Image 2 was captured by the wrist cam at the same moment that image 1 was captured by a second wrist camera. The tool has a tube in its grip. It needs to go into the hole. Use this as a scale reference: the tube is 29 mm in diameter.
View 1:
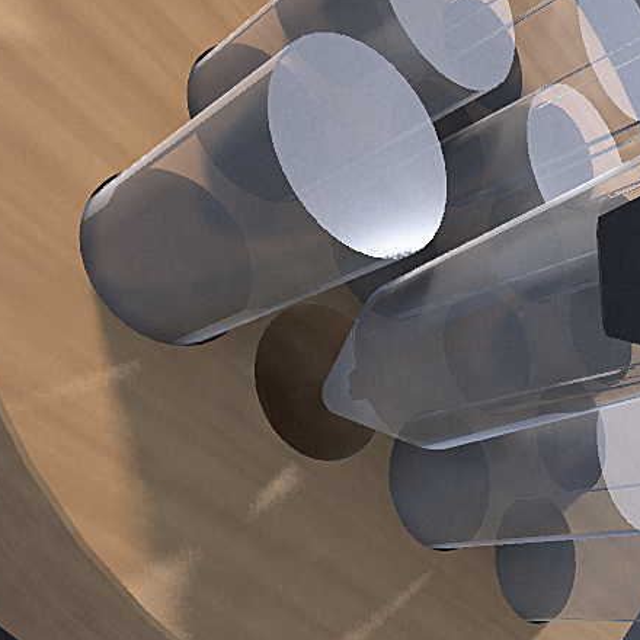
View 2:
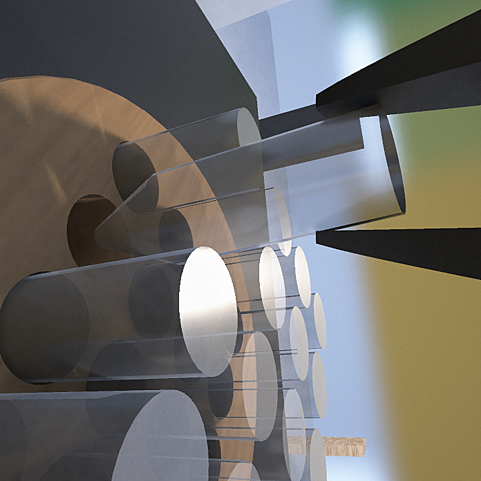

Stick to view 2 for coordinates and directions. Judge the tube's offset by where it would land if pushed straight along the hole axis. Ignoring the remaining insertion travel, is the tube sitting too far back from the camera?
No.

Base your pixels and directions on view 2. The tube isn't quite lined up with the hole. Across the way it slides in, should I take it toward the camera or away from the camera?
away

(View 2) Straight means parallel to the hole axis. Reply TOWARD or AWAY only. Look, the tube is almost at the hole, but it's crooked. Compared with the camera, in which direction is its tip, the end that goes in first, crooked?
TOWARD

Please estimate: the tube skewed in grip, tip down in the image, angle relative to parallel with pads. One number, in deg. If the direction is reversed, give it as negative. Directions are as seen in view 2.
12

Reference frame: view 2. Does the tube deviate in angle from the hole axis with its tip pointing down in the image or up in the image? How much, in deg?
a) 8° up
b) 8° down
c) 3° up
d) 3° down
d
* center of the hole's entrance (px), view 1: (323, 381)
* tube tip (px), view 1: (338, 395)
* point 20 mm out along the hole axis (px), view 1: (394, 360)
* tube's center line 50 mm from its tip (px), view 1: (532, 324)
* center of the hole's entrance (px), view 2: (101, 238)
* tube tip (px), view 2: (102, 237)
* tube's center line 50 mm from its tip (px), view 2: (244, 199)
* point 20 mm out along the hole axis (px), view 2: (151, 228)
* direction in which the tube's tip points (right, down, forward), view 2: [-0.93, 0.22, 0.30]
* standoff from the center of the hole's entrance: 2.9 mm
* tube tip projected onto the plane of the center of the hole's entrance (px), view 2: (95, 238)
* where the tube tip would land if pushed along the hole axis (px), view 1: (328, 398)

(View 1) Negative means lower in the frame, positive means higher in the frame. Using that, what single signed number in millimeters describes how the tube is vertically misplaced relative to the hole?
-3.3 mm

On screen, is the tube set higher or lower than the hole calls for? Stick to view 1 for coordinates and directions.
lower

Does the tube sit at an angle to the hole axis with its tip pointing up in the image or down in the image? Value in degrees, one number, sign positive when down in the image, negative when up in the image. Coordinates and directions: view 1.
3
